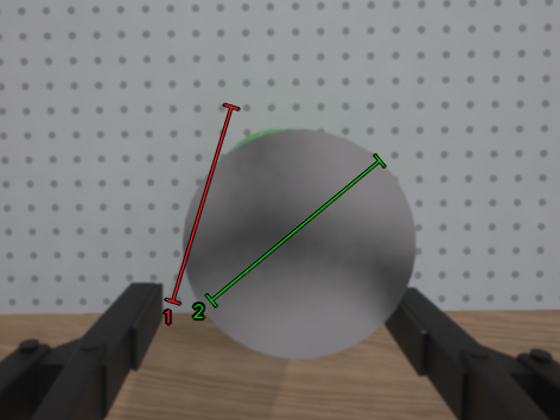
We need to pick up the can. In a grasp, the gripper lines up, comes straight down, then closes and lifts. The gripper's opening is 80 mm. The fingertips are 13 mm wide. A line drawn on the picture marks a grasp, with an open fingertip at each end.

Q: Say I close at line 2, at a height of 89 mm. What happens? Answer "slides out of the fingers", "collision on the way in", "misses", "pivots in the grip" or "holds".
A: holds
